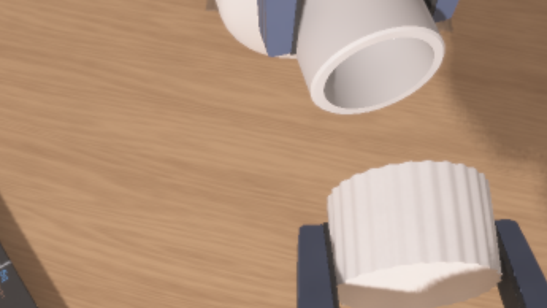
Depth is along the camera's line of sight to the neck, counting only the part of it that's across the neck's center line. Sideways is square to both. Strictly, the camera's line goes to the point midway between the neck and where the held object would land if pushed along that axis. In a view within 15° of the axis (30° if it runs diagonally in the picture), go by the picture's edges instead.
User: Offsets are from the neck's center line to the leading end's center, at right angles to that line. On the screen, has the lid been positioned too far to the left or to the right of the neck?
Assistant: It has been positioned too far to the left.
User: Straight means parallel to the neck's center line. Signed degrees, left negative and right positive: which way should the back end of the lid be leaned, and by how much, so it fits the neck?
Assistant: +14°
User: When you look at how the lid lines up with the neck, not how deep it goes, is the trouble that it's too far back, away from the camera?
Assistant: Yes
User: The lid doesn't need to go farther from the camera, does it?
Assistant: No, it doesn't.
